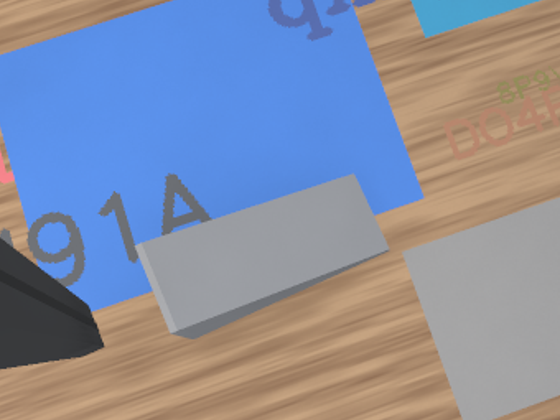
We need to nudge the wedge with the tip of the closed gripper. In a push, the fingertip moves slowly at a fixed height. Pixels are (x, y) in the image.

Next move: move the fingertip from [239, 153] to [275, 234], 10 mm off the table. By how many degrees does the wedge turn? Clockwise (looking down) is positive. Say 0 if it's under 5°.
24
